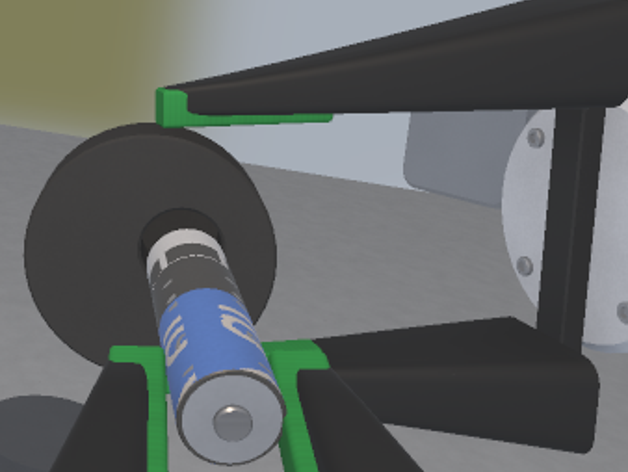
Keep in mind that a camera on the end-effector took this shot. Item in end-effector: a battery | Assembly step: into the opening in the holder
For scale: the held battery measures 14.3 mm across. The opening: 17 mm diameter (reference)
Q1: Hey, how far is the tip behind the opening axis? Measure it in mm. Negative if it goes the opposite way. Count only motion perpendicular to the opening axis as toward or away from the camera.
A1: -4.3
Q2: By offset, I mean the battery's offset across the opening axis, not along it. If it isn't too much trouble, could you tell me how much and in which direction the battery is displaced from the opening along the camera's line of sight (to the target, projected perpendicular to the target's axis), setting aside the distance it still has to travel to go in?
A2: 4.3 mm toward the camera
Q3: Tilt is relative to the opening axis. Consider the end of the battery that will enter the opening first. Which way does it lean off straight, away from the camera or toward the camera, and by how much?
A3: Toward the camera, 6°
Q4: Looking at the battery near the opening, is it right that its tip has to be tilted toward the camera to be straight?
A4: No
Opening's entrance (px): [181, 250]
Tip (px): [185, 264]
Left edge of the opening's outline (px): [140, 254]
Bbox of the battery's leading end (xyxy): [146, 228, 224, 300]
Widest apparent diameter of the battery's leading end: 79 px
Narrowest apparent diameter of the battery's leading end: 72 px
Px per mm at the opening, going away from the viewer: 4.6
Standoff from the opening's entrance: 23.5 mm
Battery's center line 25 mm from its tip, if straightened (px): [191, 314]
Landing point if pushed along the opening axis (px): [181, 230]
